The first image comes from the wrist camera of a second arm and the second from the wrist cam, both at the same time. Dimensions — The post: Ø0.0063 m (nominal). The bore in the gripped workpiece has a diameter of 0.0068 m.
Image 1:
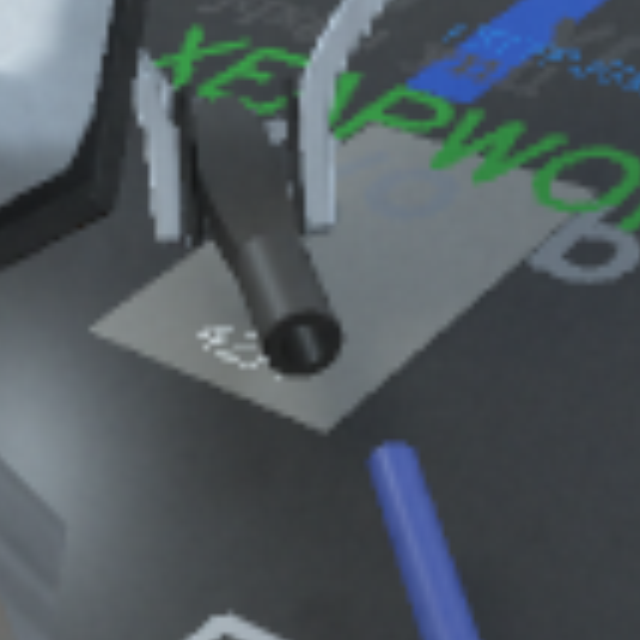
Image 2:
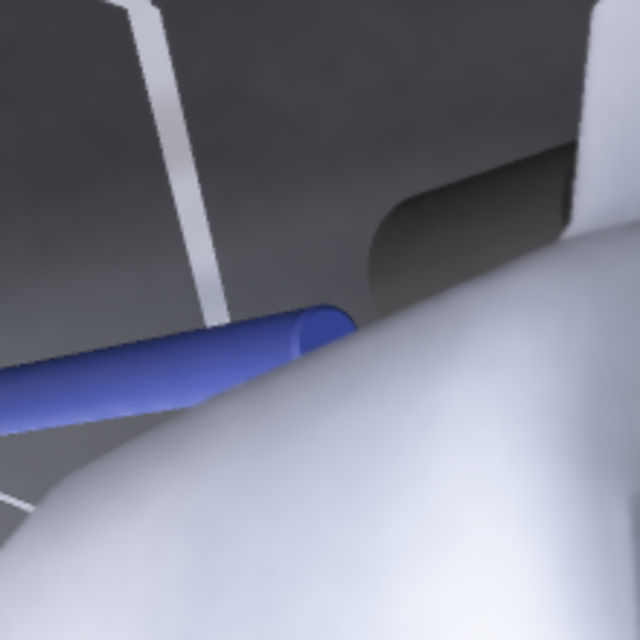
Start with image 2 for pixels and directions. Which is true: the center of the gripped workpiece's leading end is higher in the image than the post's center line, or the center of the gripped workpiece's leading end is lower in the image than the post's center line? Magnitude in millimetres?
3.3 mm higher
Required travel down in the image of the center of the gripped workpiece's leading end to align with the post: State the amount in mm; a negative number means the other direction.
3.3
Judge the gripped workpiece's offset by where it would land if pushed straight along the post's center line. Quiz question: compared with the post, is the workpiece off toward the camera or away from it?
Toward it
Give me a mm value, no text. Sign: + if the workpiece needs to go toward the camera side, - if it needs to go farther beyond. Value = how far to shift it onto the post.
-6.9
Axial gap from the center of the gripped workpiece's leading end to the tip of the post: 24.7 mm
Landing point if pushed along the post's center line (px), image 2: [244, 315]
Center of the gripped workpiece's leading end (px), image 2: [439, 276]
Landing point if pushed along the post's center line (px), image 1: [335, 455]
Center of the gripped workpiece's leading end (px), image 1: [303, 345]
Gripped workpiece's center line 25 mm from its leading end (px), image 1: [267, 253]
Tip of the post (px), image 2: [329, 344]
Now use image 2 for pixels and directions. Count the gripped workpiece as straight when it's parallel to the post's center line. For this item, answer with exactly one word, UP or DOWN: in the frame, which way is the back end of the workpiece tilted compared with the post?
UP
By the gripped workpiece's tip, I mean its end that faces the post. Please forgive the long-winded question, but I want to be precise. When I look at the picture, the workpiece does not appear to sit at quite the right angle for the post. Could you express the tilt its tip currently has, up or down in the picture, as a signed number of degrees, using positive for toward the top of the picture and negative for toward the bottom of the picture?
-3°
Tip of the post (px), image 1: [391, 459]
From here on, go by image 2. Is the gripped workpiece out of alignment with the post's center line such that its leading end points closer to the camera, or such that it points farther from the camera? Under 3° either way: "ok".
ok
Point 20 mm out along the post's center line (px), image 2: [486, 316]
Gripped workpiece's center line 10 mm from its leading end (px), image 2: [526, 251]
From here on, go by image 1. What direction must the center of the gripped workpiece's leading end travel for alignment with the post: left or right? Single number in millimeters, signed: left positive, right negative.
-6.8
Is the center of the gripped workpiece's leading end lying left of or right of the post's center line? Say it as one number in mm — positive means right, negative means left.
-6.8
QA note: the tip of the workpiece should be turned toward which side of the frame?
Left
